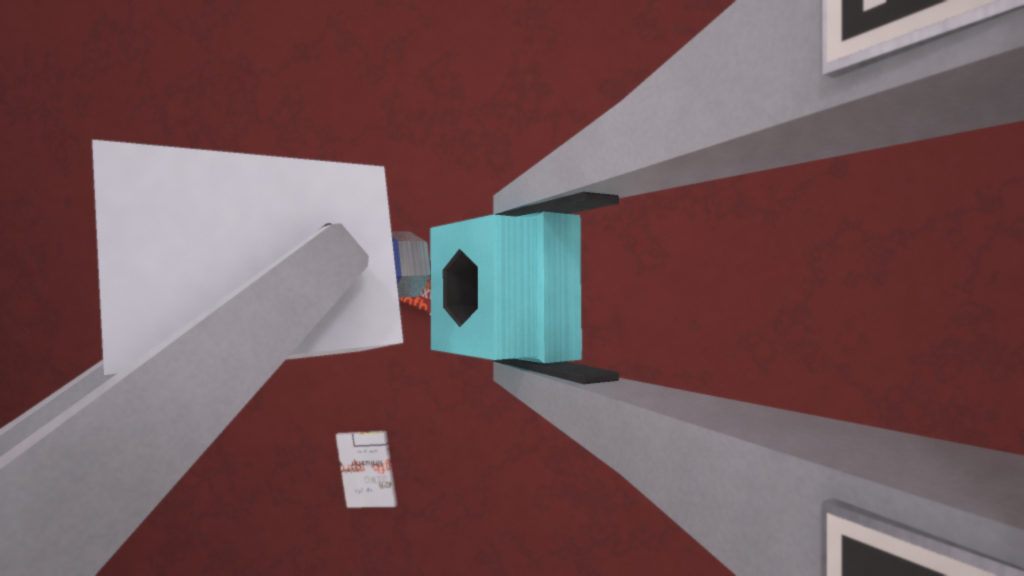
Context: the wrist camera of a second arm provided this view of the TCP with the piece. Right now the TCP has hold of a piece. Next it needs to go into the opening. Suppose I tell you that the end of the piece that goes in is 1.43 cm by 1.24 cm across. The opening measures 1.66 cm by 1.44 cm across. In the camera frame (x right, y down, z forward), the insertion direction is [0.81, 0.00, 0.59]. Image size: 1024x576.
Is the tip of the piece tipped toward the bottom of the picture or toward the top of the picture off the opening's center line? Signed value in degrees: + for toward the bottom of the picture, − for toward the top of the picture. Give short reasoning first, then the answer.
Tip at [416, 264]
50 mm back along its center line: [137, 269]
If it were straight, that would be at [137, 255]
The difference has a component of 13.4 px toward the bottom of the picture
At about 6.15 px/mm, that's 13.4 / 6.15 = 2.2 mm
Its rear end leans asin(2.2 / 50) = 3° that way, so its tip points toward the top of the picture
So: -3

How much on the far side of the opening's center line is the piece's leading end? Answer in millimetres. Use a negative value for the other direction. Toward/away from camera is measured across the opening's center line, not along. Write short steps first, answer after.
Tip at [416, 264], opening at [459, 288]
Gap along the axis ≈ 10.7 mm
Pushed straight in, it lands at [459, 265]
Its miss has a component of 0.7 px to the far side
Scale that way ≈ 2.26 px/mm
Offset = 0.7 / 2.26 = 0.3 mm
So: +0.3

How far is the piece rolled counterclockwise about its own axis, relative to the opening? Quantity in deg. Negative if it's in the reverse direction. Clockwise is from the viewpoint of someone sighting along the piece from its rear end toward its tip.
+9

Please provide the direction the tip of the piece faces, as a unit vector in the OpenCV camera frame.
[0.81, -0.04, 0.59]

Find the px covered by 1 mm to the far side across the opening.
2.3

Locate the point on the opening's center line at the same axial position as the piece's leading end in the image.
[416, 287]
